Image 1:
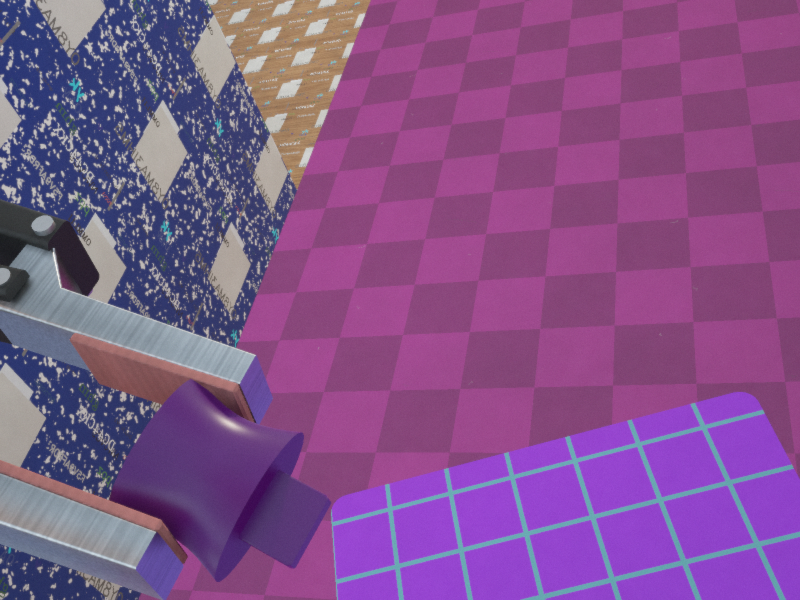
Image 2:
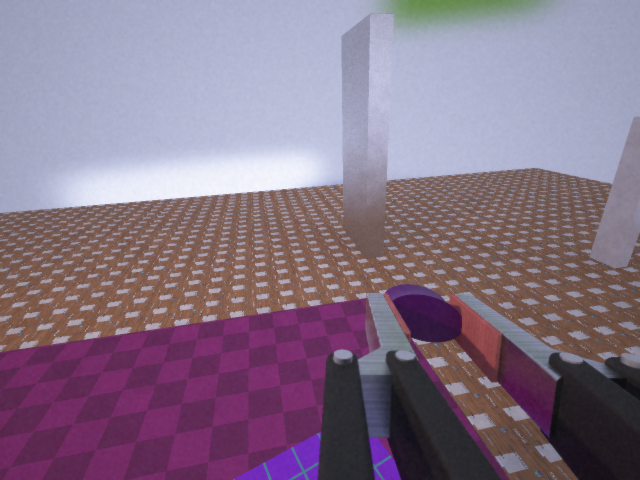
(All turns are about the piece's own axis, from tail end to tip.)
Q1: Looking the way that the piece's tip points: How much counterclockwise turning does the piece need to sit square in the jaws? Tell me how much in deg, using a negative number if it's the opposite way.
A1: 12
